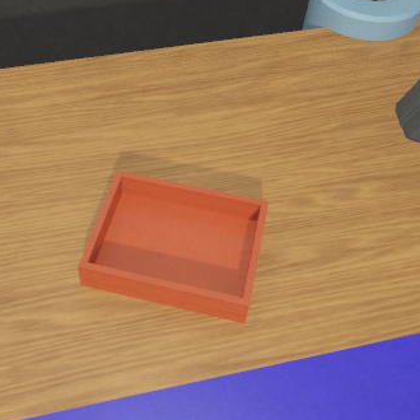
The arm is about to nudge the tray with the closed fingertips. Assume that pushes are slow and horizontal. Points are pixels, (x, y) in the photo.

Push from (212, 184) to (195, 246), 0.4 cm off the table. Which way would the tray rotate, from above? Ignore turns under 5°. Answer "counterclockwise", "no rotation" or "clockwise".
clockwise
